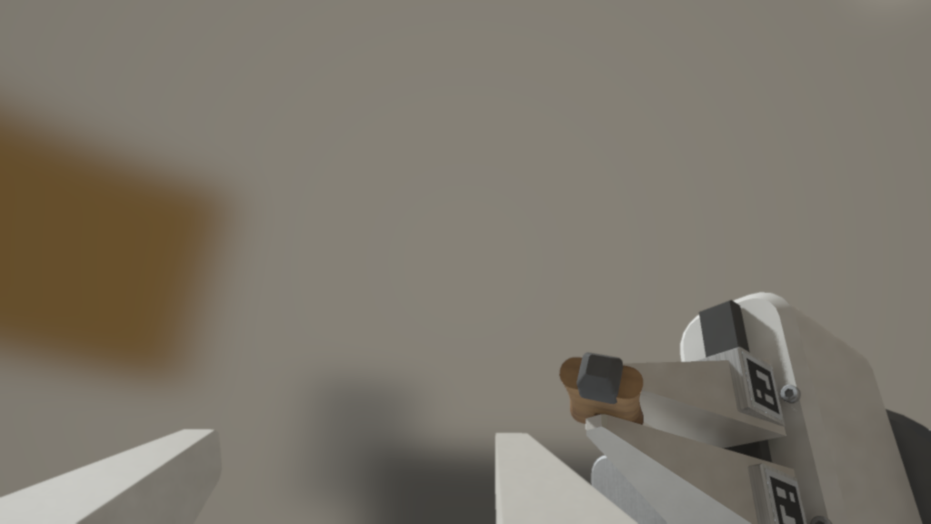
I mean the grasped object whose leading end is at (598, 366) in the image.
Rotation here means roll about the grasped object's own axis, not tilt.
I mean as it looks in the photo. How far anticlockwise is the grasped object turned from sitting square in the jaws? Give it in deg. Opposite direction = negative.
-13
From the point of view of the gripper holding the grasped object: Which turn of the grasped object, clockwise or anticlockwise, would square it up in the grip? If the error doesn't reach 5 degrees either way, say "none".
clockwise
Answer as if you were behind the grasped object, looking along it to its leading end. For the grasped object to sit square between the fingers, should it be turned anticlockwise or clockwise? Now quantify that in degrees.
13 degrees clockwise
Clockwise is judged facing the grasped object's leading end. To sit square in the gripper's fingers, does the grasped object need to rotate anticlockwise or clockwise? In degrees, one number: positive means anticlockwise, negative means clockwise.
13
